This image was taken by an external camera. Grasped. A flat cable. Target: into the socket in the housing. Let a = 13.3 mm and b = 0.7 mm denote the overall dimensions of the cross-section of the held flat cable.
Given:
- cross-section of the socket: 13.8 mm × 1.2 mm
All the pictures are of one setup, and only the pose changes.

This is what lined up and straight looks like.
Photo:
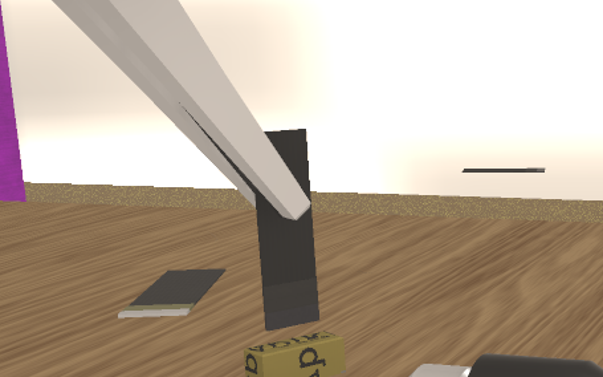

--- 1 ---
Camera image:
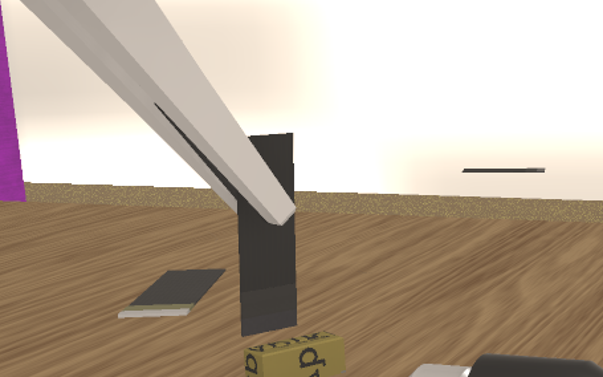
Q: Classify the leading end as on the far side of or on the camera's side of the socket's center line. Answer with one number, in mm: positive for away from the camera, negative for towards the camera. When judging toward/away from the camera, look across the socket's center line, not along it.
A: -2.9

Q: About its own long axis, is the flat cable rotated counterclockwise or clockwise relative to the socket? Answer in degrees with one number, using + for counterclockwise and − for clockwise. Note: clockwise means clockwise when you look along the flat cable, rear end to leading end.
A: 0
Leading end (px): (269,330)
